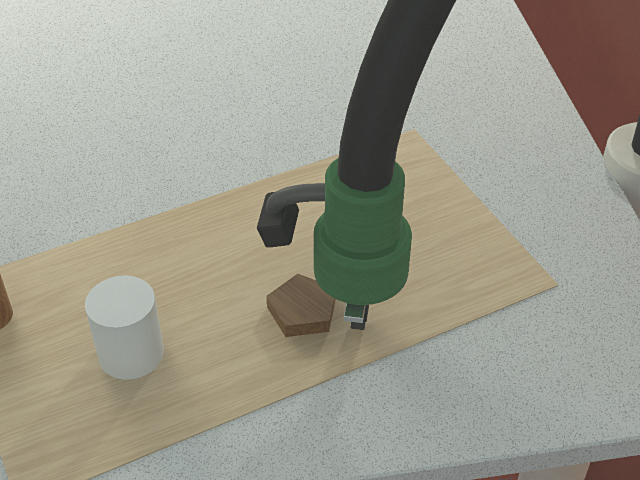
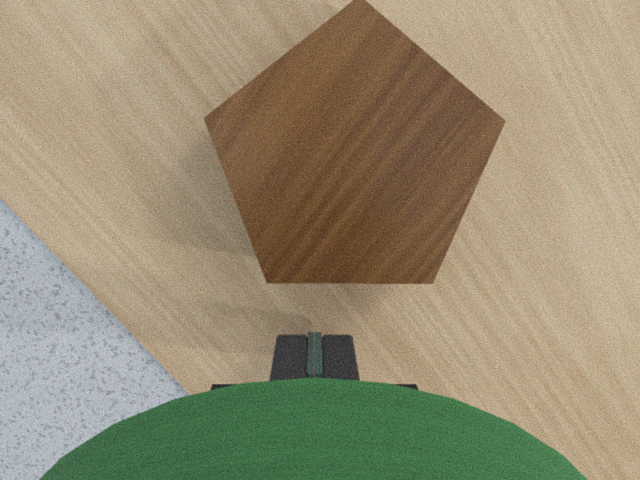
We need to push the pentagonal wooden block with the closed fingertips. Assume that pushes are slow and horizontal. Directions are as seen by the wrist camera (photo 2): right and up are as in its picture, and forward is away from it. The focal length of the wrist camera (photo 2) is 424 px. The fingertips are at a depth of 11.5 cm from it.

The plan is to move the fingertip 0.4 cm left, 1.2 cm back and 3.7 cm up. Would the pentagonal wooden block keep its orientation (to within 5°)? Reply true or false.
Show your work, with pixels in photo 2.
The push goes from (314, 351) to (297, 213).
In photo 2, it goes mostly up.
The center of mass is at (350, 164).
The push's line passes left of the center of mass.
Pushing up, left of the center of mass, turns it clockwise.
Answer: false
